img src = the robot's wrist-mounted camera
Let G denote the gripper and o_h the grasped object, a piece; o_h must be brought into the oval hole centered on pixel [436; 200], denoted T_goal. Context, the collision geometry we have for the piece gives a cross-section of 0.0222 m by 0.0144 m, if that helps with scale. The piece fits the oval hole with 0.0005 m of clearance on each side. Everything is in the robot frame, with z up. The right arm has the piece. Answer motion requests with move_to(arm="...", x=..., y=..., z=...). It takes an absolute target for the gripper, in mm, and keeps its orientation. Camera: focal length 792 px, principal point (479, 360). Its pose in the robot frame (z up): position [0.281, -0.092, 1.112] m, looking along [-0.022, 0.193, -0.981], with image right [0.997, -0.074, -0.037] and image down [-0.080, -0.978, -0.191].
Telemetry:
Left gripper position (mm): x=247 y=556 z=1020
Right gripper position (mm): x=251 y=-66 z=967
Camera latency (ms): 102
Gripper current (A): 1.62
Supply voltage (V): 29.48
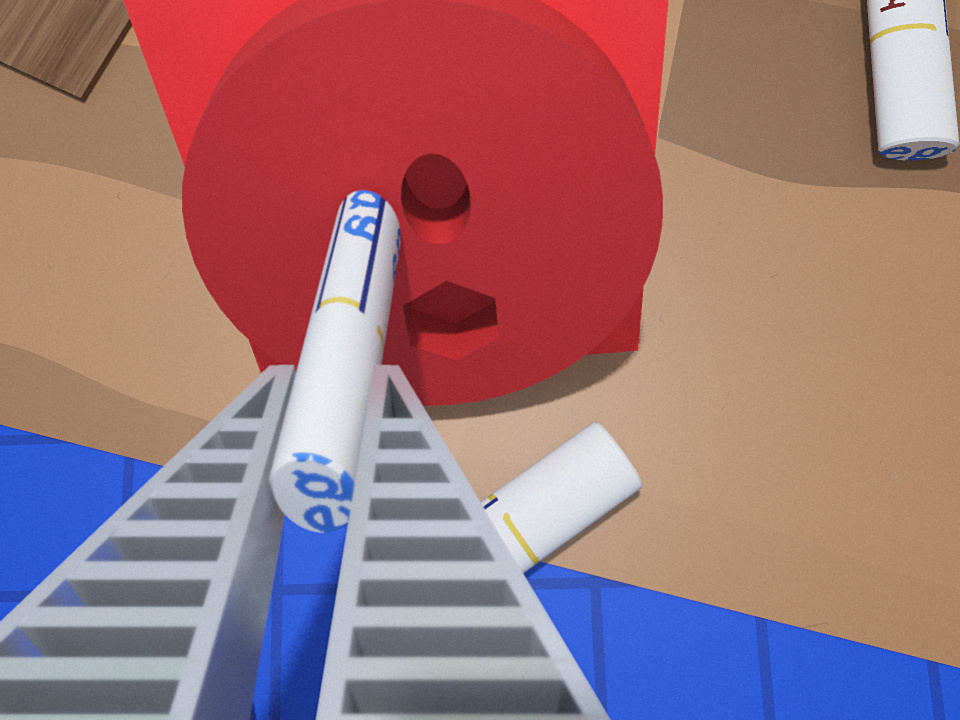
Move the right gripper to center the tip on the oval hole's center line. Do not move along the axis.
move_to(arm="right", x=267, y=-63, z=972)

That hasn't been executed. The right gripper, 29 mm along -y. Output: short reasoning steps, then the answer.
Now at x=251 y=-66 z=967
Move by x=0 y=-29 z=0
x: 251 + 0 = 251
y: -66 - 29 = -95
z: 967 + 0 = 967
So: move_to(arm="right", x=251, y=-95, z=967)

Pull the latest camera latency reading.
102 ms
